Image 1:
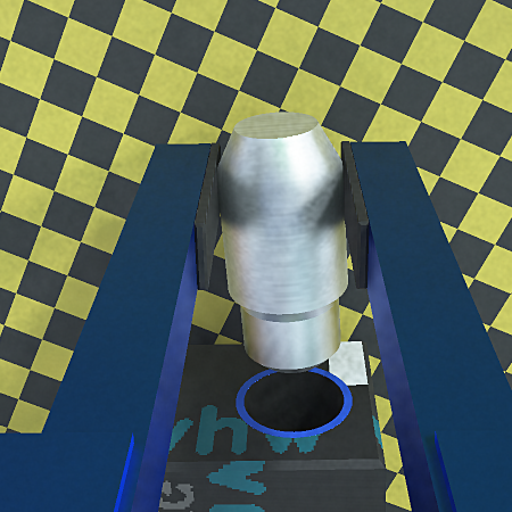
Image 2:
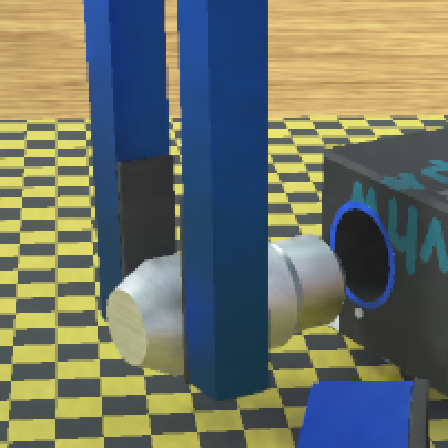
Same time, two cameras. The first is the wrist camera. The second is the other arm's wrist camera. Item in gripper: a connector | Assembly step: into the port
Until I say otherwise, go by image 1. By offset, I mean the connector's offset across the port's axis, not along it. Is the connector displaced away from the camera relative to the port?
Yes
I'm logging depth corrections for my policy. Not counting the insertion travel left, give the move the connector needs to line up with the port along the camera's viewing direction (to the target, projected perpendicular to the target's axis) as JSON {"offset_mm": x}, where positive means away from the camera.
{"offset_mm": -2.7}
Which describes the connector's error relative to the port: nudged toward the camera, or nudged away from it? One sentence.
It's nudged away from the camera.
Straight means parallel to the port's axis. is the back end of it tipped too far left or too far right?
left
